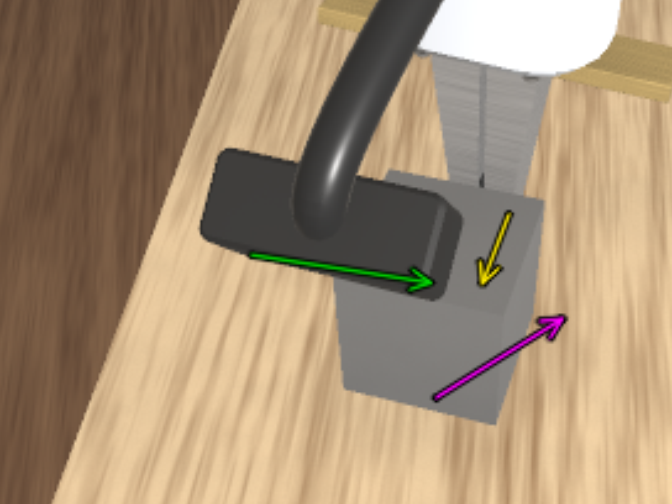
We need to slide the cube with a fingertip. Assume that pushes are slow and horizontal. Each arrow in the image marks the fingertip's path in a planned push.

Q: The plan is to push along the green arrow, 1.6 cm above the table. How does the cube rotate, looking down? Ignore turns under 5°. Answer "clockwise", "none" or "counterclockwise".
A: clockwise
